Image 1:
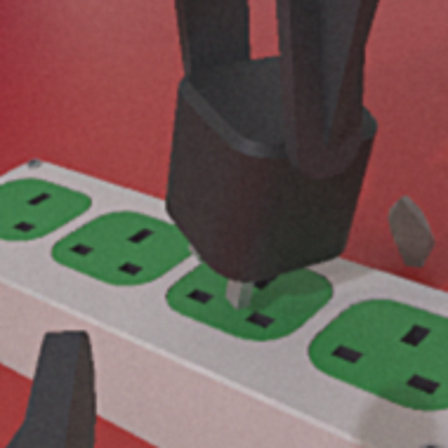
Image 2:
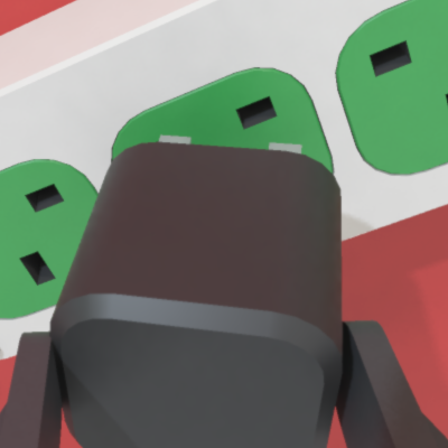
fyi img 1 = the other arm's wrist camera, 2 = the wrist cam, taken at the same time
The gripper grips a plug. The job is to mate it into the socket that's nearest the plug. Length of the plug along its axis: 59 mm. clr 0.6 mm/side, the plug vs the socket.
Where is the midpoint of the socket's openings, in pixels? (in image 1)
(248,292)
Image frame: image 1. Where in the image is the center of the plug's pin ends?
(245,270)
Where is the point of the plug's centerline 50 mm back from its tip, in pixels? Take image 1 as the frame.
(272,125)
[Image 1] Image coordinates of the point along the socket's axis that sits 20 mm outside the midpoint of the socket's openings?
(245,234)
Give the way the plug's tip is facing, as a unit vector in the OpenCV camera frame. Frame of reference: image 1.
[-0.10, 0.79, 0.60]
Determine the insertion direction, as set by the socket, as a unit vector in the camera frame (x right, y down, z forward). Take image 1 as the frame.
[0.09, 0.87, 0.48]
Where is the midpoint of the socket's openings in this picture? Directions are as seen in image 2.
(223,167)
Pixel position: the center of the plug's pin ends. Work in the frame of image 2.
(228,184)
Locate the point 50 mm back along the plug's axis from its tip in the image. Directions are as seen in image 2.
(195,367)
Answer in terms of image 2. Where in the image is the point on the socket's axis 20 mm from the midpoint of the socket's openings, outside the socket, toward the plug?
(234,218)
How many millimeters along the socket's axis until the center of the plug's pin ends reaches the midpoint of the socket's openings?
7.6 mm
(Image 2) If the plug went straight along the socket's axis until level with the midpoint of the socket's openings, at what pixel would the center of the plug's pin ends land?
(224,165)
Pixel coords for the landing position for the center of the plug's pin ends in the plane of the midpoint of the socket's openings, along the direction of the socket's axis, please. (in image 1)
(247,292)
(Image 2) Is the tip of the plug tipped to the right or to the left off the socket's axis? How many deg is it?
right, 13°
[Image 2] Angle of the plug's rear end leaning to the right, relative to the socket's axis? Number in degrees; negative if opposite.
-13
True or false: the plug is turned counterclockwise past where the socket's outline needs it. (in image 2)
False
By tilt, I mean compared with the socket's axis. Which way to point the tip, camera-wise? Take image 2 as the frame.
Away from the camera.
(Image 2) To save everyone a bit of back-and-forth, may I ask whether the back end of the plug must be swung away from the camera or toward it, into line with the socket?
Toward
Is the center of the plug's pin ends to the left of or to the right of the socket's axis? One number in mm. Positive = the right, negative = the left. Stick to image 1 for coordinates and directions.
-0.5
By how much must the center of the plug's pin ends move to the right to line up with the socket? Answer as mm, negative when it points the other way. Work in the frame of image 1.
0.5
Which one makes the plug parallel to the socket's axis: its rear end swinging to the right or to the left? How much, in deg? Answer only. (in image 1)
left, 11°
